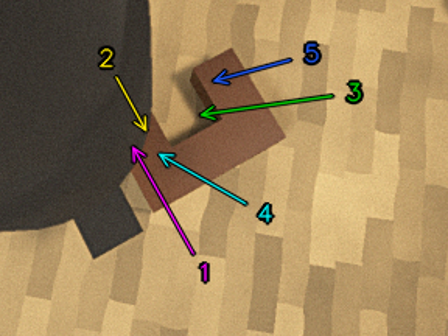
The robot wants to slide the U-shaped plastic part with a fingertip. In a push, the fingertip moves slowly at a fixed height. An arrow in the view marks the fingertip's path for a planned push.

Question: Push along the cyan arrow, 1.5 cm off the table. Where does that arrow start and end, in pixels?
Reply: From [245, 203] to [160, 154]

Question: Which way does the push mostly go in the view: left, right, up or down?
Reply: left

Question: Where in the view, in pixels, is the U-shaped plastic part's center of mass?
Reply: [195, 136]

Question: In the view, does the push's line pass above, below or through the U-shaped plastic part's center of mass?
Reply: Below it

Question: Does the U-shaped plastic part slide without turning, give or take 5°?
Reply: No
